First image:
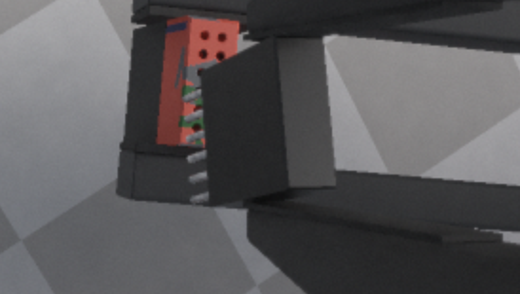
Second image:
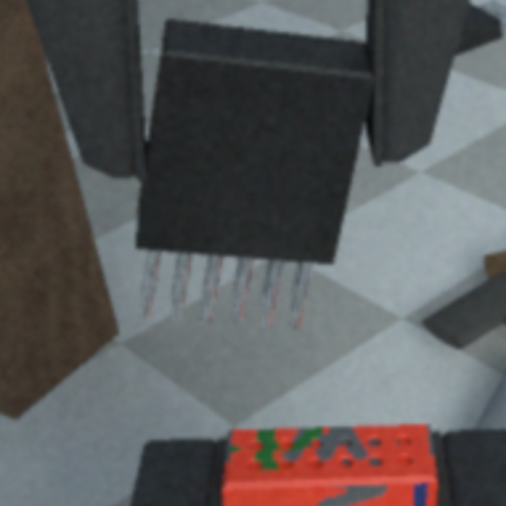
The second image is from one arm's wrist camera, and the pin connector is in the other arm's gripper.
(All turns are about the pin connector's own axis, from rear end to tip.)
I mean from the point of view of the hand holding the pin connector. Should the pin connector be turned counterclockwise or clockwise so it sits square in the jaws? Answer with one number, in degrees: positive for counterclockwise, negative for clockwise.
0
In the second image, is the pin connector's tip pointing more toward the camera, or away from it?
away
